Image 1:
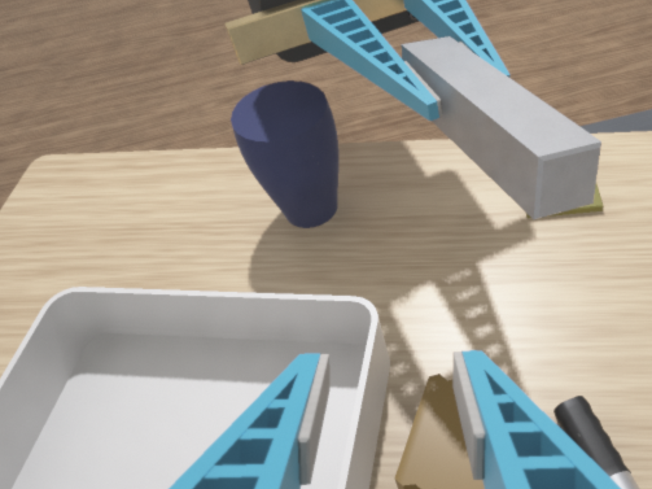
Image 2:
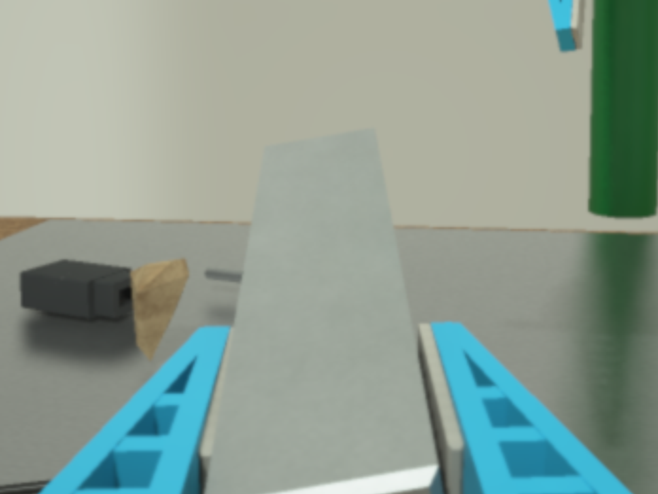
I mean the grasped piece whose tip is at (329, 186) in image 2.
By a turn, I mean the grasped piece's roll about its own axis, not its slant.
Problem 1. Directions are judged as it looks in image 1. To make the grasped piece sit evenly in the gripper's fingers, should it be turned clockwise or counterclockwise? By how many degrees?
10 degrees counterclockwise
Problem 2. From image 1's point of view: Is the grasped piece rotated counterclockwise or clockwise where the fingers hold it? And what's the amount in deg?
10 degrees clockwise
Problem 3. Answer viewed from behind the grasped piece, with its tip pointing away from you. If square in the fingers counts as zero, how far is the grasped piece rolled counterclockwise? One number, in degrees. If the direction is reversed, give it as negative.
+10
